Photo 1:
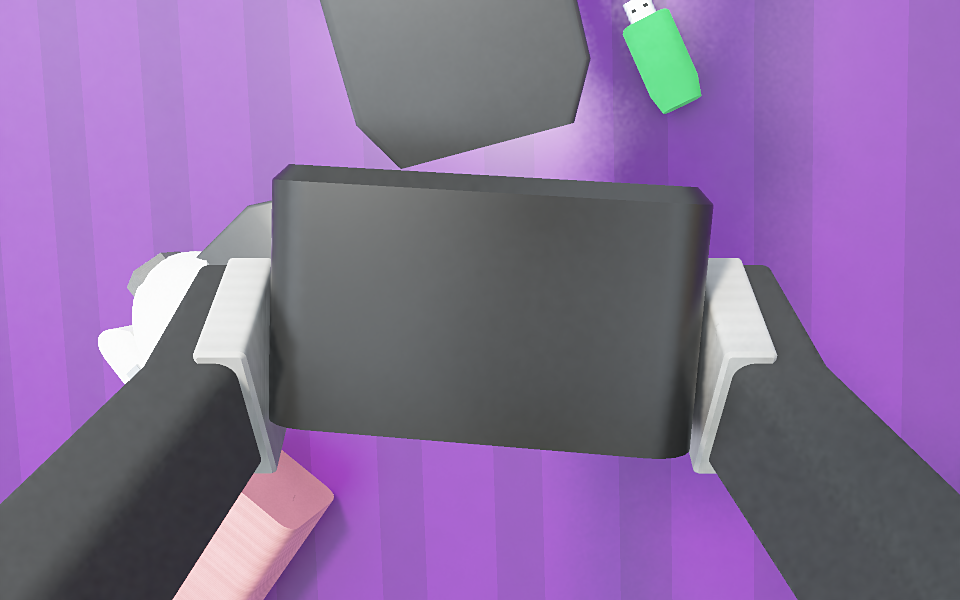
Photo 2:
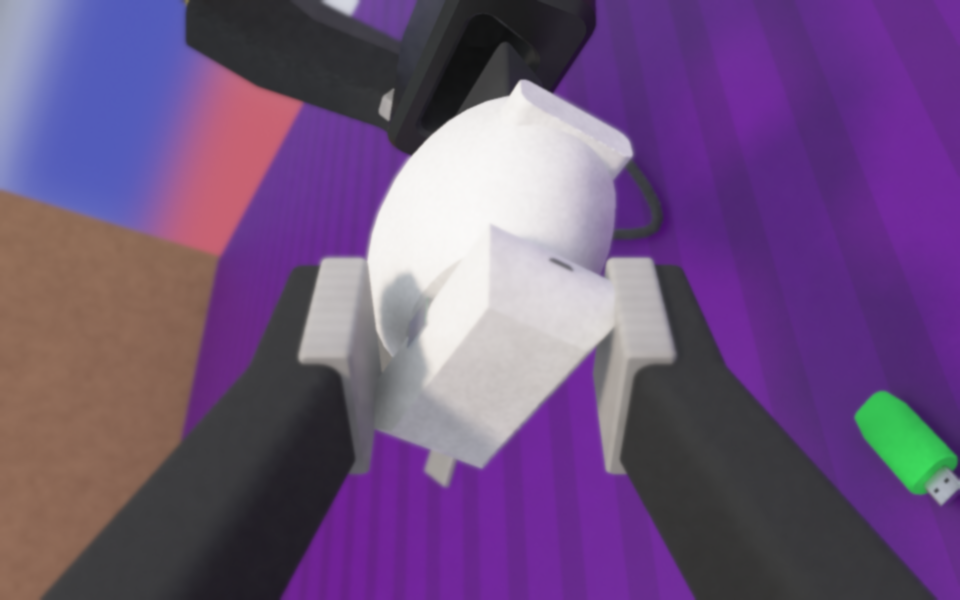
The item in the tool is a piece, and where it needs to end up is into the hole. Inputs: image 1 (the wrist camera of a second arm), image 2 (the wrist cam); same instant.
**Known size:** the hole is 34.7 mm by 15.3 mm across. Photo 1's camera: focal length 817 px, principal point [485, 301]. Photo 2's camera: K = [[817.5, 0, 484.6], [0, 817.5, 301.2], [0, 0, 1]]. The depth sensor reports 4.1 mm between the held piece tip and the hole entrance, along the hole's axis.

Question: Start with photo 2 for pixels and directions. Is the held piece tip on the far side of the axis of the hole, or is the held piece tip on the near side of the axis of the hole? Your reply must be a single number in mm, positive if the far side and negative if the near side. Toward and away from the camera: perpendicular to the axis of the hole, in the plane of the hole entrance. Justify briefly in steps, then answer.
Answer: Photo 2: leading end at [487, 105], hole at [478, 89]
Photo 1: leading end at [490, 144], hole at [491, 175]
Let g be the gap along the axis, d the offset away from photo 2's camera, and s the offset to the right in photo 2
s ≈ 2.2 mm
In photo 2 it looks 2.9 mm out along the axis: 0.7 g + 0.72 d - 0.01 s = 2.9
In photo 1 it looks 4.1 mm out along the axis: 1.0 g = 4.1
Solving: g = 4.1 mm, d = 0.1 mm
So: +0.1

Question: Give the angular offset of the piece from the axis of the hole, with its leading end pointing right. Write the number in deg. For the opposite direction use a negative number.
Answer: -1

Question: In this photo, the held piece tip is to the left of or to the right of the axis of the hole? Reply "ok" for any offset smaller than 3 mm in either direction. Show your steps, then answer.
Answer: Leading end at [487, 105], hole at [478, 89]
Gap along the axis ≈ 4.1 mm
Pushed straight in, it lands at [488, 90]
Its miss has a component of 10.8 px right
Scale that way ≈ 4.89 px/mm
Offset = 10.8 / 4.89 = 2.2 mm
So: ok

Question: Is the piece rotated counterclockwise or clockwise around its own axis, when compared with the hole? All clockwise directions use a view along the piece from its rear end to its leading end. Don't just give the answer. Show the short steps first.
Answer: Across its leading end, its midline runs from [468, 94] to [507, 115]
Matched to the hole, that would run from [467, 96] to [508, 112]
So it's rolled about 7° clockwise
So: clockwise

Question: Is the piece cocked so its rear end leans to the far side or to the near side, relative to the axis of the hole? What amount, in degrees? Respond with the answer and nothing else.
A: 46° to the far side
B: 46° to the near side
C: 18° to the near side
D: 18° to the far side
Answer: C

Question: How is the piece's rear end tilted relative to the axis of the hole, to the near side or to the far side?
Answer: near side

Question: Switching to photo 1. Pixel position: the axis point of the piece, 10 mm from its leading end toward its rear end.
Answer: [471, 69]

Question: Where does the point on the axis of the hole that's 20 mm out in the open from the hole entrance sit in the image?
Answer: [500, 17]

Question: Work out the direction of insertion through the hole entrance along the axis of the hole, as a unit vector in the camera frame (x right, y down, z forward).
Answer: [-0.06, 0.99, 0.15]

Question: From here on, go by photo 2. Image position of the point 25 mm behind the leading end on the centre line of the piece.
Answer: [487, 170]

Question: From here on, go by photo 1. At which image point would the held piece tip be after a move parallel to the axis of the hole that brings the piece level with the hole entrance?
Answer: [488, 175]

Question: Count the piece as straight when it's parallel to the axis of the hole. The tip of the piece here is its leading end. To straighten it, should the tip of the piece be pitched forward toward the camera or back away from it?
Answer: The tip should be pitched forward toward the camera.

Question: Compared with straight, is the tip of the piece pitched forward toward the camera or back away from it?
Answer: The tip is pitched back away from the camera.
